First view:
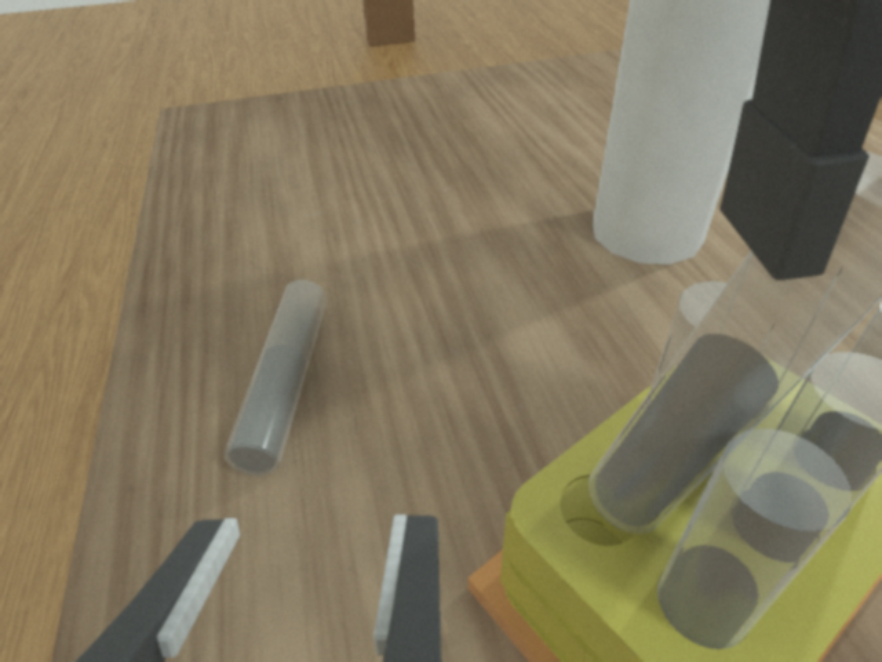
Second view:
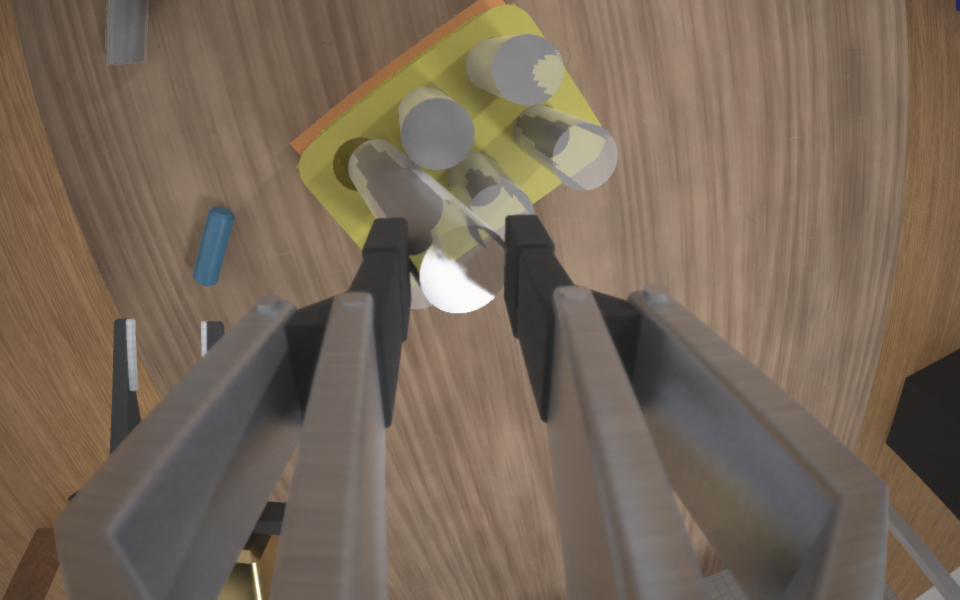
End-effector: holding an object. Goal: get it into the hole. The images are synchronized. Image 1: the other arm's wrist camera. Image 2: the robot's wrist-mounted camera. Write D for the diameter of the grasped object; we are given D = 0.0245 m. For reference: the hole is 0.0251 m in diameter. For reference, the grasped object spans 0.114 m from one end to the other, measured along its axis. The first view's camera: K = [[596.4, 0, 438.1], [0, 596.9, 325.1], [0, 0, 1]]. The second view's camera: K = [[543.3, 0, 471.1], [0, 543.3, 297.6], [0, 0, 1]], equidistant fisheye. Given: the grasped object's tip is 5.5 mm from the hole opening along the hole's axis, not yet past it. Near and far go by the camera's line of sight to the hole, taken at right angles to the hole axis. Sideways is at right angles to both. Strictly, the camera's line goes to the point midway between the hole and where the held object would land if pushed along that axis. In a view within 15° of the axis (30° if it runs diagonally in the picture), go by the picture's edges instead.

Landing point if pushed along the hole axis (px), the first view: (621, 506)
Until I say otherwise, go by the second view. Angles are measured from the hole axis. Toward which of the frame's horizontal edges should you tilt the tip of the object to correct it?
Toward the bottom edge
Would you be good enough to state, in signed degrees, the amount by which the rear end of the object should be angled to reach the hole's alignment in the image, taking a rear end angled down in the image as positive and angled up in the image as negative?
-3°
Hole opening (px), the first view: (600, 508)
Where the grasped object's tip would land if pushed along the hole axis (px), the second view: (375, 163)
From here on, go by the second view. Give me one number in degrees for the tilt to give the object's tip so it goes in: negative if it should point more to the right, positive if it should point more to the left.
-13°
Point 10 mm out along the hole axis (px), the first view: (605, 491)
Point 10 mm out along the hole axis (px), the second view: (359, 169)
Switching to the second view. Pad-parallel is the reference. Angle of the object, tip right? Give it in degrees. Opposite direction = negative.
-18
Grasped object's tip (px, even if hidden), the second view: (375, 165)
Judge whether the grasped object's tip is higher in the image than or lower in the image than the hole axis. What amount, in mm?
Higher, 0.2 mm
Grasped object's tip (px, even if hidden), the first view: (625, 497)
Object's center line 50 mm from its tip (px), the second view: (403, 198)
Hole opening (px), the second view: (360, 164)
